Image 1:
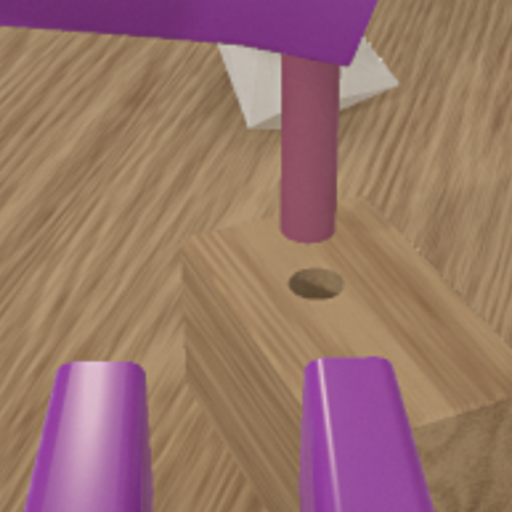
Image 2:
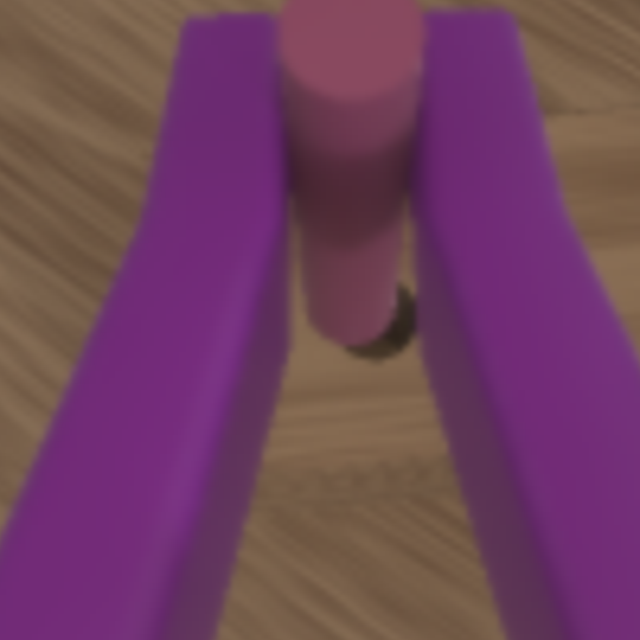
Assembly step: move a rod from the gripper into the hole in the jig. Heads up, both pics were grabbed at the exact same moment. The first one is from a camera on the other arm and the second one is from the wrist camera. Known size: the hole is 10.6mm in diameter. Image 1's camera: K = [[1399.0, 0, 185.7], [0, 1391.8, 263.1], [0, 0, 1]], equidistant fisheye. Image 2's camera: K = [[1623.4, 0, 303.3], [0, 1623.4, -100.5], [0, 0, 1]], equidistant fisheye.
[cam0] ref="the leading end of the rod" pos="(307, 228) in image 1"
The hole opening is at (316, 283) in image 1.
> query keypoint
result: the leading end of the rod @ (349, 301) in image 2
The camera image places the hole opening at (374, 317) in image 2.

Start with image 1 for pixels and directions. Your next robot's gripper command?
Move the rod 2 mm right and 2 mm closer to the camera. Then push it straight in.
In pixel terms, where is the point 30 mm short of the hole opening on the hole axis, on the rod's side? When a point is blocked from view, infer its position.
(319, 145)
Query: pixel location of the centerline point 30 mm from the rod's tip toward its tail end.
(310, 84)
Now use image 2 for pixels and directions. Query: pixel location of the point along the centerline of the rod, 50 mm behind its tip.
(350, 147)
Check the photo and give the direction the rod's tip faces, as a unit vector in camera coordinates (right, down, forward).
[0.02, 0.48, 0.87]
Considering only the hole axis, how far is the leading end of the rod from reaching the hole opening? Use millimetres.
11 mm
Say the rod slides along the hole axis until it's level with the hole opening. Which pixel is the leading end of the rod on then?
(349, 324)
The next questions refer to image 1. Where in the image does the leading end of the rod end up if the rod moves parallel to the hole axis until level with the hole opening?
(306, 276)
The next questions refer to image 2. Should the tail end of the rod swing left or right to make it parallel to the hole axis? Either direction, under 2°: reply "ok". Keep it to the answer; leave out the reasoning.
ok
